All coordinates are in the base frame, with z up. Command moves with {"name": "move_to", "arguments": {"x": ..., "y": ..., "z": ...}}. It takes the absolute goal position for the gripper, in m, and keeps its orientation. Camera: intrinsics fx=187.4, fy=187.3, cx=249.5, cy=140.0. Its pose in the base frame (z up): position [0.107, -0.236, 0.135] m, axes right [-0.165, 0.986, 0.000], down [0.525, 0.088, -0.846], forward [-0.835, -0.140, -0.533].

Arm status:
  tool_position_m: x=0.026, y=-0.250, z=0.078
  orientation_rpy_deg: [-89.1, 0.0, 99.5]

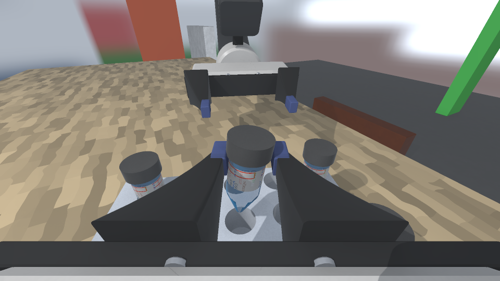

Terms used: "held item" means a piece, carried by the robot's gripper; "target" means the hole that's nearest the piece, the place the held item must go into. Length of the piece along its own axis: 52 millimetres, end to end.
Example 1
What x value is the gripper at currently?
0.026

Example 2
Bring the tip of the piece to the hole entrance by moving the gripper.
{"name": "move_to", "arguments": {"x": 0.027, "y": -0.250, "z": 0.069}}

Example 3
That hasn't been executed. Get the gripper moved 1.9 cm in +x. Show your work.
Now at x=0.026, y=-0.250, z=0.078
Move by x=0.019, y=0.000, z=0.000
x: 0.026 + 0.019 = 0.045
y: -0.250 + 0.000 = -0.250
z: 0.078 + 0.000 = 0.078
=> {"name": "move_to", "arguments": {"x": 0.045, "y": -0.250, "z": 0.078}}

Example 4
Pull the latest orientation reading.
[-89.1, 0.0, 99.5]
